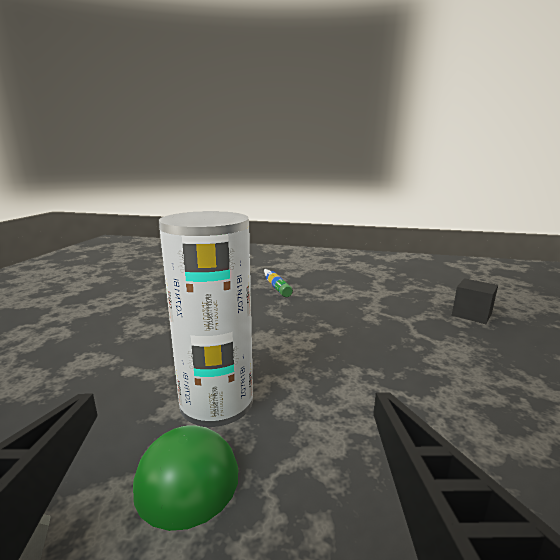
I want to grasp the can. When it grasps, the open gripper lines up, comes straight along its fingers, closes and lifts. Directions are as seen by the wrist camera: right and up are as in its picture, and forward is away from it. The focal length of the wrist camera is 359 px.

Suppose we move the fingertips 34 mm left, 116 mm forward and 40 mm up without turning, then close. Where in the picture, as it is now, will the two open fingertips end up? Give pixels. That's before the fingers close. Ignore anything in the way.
[139, 266] and [263, 266]

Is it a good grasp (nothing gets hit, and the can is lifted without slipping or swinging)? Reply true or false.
false

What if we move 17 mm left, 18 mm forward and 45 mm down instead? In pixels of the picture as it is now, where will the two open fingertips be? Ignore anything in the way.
[71, 532] and [305, 530]

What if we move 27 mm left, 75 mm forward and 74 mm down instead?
[120, 508] and [275, 506]

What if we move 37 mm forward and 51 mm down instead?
[148, 511] and [347, 509]

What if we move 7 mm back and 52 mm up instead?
[79, 197] and [382, 198]
